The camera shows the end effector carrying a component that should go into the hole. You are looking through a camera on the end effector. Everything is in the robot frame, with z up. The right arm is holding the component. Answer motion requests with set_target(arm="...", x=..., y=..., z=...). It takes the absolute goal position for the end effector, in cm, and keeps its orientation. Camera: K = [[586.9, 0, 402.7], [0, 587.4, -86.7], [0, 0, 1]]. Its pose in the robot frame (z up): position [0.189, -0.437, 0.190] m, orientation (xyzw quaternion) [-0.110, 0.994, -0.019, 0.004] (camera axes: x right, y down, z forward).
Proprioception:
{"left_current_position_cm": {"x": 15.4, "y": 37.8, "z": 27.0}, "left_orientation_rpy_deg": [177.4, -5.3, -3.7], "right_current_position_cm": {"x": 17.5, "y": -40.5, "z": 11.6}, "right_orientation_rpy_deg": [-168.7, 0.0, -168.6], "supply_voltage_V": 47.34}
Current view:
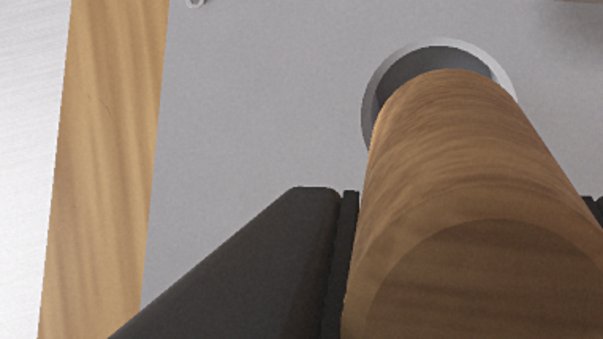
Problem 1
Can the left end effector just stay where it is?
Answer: set_target(arm="left", x=15.4, y=37.8, z=27.0)
